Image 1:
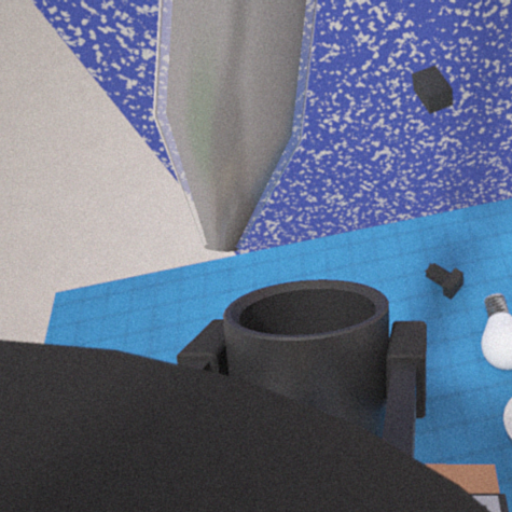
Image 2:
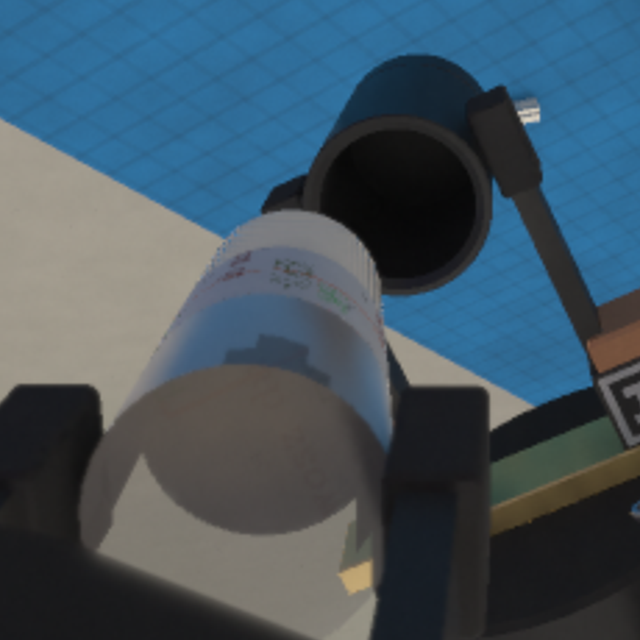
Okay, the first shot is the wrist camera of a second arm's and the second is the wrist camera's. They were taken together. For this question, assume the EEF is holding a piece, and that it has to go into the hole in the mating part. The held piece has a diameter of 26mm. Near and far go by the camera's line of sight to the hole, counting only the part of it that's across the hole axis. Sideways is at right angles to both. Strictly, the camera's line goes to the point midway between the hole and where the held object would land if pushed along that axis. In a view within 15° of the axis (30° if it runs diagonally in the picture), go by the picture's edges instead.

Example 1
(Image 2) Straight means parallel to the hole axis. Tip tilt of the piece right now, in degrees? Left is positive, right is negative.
+3.0°
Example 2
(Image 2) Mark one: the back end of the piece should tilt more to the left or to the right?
left
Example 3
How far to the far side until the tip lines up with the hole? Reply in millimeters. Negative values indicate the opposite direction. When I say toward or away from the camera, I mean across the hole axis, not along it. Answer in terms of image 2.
-12.0
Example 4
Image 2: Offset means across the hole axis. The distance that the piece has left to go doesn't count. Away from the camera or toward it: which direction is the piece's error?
Away from the camera.
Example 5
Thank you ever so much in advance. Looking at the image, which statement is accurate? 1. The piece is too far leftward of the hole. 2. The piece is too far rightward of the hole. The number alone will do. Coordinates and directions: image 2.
1
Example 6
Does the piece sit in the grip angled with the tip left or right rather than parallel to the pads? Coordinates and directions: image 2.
left
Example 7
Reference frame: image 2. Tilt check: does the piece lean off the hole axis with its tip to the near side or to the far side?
far side
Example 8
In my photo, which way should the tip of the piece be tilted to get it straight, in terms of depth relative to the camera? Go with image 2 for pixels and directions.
Toward the camera
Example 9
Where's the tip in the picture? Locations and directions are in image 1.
(221, 247)
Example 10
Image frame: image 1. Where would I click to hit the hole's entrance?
(309, 304)
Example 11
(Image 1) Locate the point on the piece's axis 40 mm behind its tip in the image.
(239, 37)
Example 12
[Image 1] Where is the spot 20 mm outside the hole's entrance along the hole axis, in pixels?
(303, 208)
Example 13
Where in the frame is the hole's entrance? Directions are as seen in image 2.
(397, 207)
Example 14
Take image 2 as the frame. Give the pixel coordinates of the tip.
(300, 266)
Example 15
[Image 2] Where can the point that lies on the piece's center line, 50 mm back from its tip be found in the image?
(282, 341)
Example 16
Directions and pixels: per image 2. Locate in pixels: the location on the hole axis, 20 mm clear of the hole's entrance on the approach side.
(387, 242)
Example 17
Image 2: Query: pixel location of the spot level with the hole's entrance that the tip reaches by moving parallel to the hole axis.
(310, 245)
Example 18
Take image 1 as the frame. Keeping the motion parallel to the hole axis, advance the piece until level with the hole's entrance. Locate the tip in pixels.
(227, 302)
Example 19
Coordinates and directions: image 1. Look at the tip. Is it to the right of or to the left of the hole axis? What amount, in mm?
left, 15.9 mm
